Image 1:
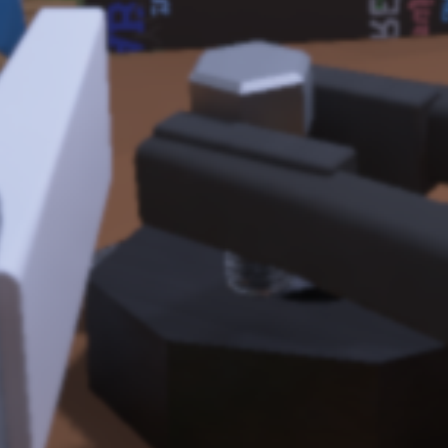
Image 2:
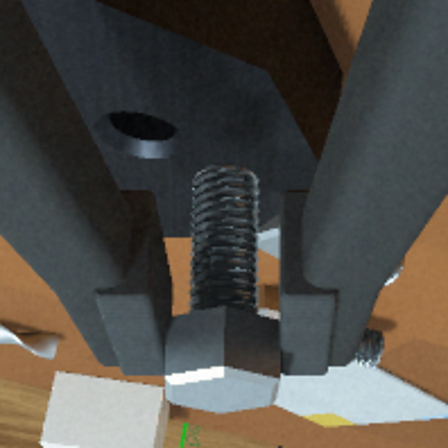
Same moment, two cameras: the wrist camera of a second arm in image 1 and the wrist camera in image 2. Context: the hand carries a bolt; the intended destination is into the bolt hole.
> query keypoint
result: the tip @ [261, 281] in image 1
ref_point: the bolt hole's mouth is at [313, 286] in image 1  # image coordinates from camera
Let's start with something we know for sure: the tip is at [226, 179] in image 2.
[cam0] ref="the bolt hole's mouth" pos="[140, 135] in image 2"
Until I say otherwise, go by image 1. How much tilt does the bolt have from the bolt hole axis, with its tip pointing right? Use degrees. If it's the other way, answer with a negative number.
1.9

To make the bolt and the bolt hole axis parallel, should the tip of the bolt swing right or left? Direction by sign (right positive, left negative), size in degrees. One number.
-1.9

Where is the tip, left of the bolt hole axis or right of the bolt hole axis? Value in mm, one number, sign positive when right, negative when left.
-7.8
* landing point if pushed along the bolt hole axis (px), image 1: [261, 315]
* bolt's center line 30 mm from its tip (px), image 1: [251, 89]

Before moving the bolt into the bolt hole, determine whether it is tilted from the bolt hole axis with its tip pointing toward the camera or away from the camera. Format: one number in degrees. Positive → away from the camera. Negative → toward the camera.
8.8

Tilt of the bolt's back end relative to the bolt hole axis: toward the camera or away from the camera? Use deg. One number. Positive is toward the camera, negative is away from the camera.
8.8

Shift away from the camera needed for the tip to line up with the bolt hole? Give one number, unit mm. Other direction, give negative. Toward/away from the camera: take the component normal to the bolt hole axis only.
11.6
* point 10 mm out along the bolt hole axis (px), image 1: [313, 224]
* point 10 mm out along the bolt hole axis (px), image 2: [127, 195]
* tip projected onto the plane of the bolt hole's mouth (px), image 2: [231, 148]
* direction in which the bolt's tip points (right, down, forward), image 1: [0.04, 0.93, 0.37]
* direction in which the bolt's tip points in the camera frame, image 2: [0.00, -0.92, 0.39]
